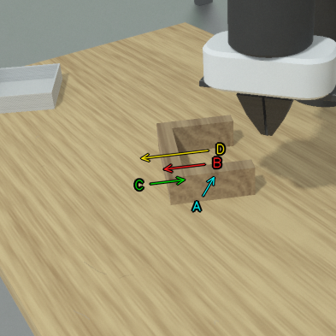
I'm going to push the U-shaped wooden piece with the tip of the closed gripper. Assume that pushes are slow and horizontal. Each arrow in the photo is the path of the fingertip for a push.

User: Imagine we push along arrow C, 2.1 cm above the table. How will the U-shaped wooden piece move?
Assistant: It slides, and turns counterclockwise by about 15° (seen from above).
